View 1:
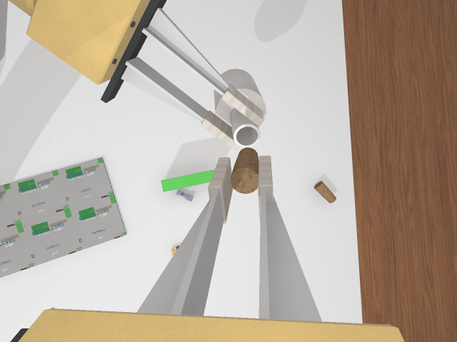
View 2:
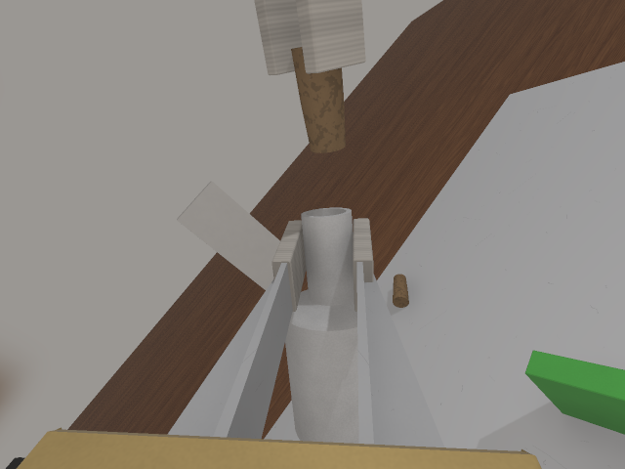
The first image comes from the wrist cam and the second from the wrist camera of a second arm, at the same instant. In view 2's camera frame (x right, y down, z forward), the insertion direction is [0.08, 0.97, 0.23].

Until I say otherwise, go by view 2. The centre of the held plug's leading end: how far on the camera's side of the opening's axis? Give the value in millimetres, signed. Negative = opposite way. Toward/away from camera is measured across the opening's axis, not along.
1.4

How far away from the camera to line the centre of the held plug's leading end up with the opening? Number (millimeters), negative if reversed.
1.4

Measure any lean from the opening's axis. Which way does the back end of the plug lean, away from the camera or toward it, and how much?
Toward the camera, 15 degrees.

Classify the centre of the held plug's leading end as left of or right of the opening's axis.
Right

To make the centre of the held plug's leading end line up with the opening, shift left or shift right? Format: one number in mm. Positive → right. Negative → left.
-3.2

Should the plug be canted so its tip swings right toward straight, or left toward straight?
Left

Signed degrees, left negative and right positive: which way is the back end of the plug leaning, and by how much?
-3°

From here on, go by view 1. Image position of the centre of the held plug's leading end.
(248, 156)

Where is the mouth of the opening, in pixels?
(246, 136)

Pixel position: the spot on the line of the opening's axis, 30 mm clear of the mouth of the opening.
(251, 153)

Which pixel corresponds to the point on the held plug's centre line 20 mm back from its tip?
(246, 166)

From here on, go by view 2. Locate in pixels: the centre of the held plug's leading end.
(328, 147)

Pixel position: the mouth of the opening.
(326, 212)

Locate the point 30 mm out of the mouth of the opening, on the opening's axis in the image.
(321, 150)

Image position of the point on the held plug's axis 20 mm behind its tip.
(322, 103)

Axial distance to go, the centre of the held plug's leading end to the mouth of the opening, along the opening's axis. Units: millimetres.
31.0 mm

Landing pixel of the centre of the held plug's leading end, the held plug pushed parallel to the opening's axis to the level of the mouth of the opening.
(332, 212)

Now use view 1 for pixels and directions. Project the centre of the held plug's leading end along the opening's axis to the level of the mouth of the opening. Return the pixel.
(243, 138)

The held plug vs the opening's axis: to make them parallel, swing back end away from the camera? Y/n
Yes

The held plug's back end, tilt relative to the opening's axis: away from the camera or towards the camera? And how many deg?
13° towards

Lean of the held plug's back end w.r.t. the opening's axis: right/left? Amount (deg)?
8° left

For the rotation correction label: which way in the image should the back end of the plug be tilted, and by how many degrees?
Right, 8°
